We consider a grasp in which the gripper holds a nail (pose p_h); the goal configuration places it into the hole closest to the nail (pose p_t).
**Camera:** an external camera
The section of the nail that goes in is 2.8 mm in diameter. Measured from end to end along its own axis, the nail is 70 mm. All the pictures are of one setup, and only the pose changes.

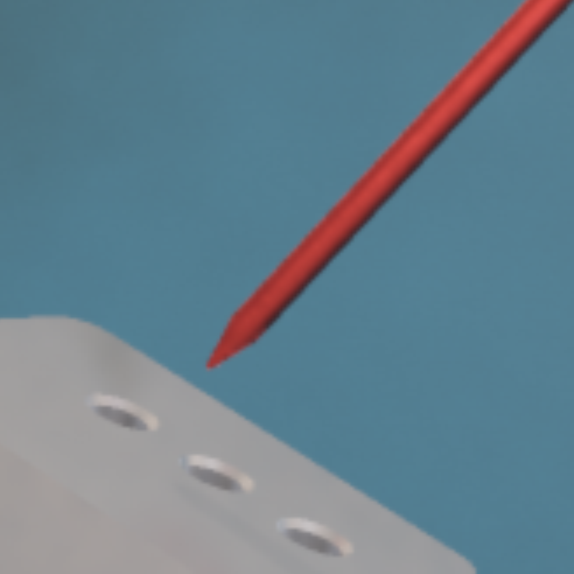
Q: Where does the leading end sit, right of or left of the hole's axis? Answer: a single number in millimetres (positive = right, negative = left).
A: -3.6

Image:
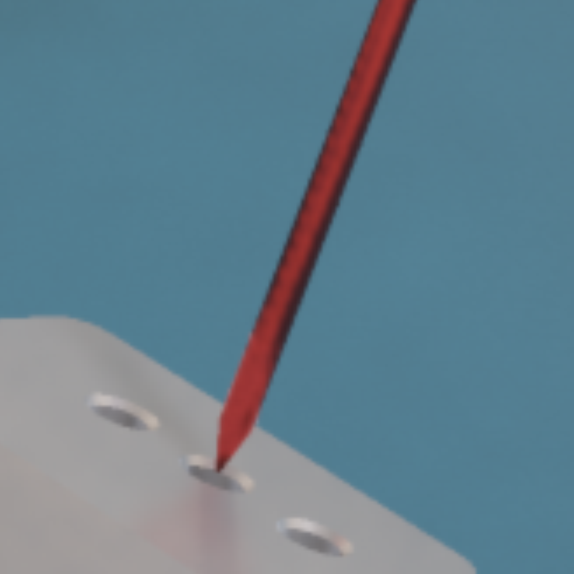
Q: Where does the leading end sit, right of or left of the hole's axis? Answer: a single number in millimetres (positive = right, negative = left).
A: 0.0
